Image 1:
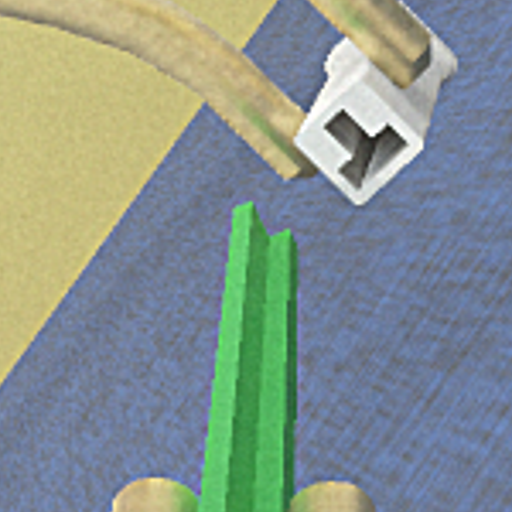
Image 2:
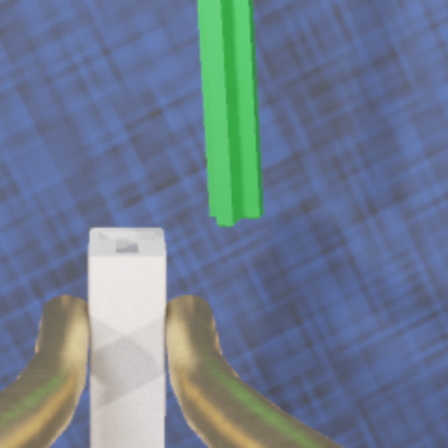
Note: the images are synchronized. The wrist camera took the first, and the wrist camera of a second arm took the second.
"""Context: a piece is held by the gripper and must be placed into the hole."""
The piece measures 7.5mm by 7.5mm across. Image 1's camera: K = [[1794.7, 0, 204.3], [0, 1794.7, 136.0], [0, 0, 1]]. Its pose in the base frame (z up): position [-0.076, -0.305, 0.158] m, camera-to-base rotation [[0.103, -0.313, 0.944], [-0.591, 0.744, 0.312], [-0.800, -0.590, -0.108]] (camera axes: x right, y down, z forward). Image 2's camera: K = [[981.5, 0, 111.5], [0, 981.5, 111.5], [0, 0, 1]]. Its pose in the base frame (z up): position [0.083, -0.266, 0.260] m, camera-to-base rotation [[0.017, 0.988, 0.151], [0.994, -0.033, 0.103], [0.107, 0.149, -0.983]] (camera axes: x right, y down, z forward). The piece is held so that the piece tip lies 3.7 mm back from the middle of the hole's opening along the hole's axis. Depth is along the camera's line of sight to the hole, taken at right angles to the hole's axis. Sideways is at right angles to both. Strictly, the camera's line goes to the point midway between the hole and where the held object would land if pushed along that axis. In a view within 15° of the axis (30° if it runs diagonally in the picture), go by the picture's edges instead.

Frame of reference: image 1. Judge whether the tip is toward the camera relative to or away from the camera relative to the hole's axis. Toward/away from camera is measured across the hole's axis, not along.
away
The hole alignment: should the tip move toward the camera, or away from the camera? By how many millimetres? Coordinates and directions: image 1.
toward, 14 mm
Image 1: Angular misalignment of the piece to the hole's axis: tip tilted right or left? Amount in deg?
left, 8°
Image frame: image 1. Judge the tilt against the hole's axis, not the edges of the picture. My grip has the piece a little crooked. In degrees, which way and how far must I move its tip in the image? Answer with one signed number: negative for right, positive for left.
-8°
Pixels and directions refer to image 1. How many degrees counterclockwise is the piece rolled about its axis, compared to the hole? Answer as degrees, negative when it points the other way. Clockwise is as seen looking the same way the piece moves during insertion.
-22
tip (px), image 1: x=256, y=231
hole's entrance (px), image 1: x=358, y=143
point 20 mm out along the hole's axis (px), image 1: x=338, y=190
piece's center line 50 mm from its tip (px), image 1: x=241, y=417
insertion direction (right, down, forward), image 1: [0.19, -0.25, 0.95]
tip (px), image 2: x=232, y=220
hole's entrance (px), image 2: x=126, y=241
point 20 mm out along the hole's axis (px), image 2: x=126, y=111
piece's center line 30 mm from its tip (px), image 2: x=221, y=15
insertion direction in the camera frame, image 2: [0.01, 0.97, 0.25]
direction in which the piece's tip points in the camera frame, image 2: [0.07, 0.99, 0.13]
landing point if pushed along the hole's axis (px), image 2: x=231, y=244
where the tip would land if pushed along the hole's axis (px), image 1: x=261, y=222
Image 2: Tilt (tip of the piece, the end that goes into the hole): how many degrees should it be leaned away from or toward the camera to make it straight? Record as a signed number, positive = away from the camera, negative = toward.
7°
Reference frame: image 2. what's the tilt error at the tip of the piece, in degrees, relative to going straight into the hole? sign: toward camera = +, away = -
+7°
